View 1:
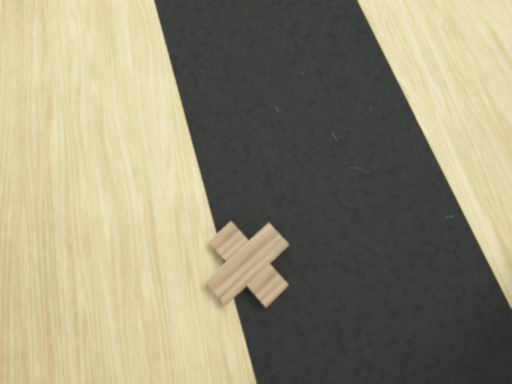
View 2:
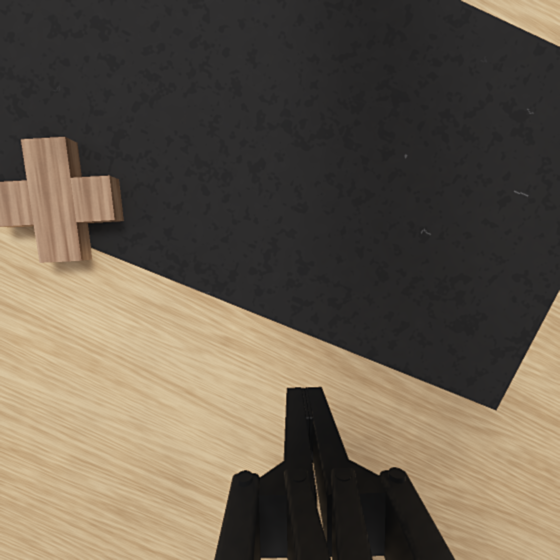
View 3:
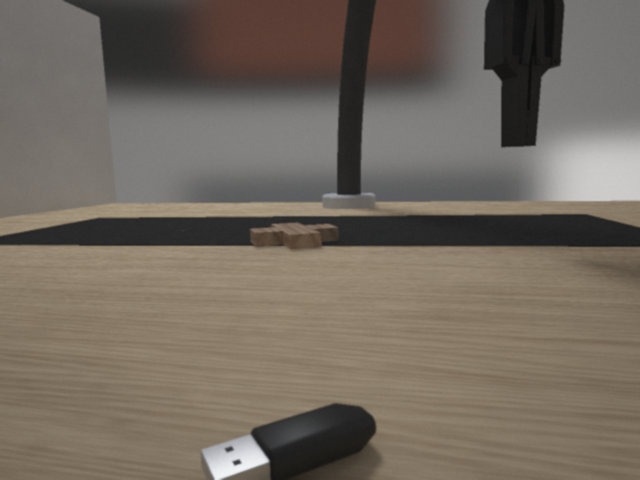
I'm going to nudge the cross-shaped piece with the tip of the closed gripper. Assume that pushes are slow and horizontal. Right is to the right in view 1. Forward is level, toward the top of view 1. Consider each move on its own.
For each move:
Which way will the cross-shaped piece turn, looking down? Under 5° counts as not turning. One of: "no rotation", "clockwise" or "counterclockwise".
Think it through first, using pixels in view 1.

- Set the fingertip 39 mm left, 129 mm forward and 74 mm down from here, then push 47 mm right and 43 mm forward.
Center of mass: [248, 262]
Path: [226, 330] to [280, 278]
Looking along the push, its line passes 30 mm right of the center of mass.
Pushing on the right turns it counterclockwise.
Answer: counterclockwise

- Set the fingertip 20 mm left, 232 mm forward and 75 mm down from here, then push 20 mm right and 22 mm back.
Center of mass: [248, 262]
Path: [249, 214] to [270, 236]
Looking along the push, its line passes 31 mm left of the center of mass.
Pushing on the left turns it clockwise.
Answer: clockwise

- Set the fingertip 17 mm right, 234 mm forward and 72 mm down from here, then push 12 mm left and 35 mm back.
Center of mass: [248, 262]
Path: [288, 210] to [276, 248]
Looking along the push, its line passes 20 mm left of the center of mass.
Pushing on the left turns it clockwise.
Answer: clockwise

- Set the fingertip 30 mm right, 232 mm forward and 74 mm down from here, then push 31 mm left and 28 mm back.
Center of mass: [248, 262]
Path: [301, 214] to [269, 243]
The line of the push goes through the center of mass.
That leaves almost no lever to turn it.
Answer: no rotation

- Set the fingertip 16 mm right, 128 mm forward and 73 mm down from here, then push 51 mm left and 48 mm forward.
Center of mass: [248, 262]
Path: [289, 332] to [232, 274]
Looking along the push, its line passes 17 mm left of the center of mass.
Pushing on the left turns it clockwise.
Answer: clockwise

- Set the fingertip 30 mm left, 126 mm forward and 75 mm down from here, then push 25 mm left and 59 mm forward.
Center of mass: [248, 262]
Path: [236, 334] to [210, 264]
Looking along the push, its line passes 32 mm left of the center of mass.
Pushing on the left turns it clockwise.
Answer: clockwise

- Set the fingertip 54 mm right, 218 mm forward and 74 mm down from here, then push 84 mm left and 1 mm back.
Center of mass: [248, 262]
Path: [327, 228] to [238, 229]
Looking along the push, its line passes 31 mm right of the center of mass.
Pushing on the right turns it counterclockwise.
Answer: counterclockwise

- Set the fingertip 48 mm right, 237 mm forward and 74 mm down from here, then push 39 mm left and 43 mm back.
Center of mass: [248, 262]
Path: [319, 209] to [279, 255]
Looking along the push, its line passes 17 mm left of the center of mass.
Pushing on the left turns it clockwise.
Answer: clockwise
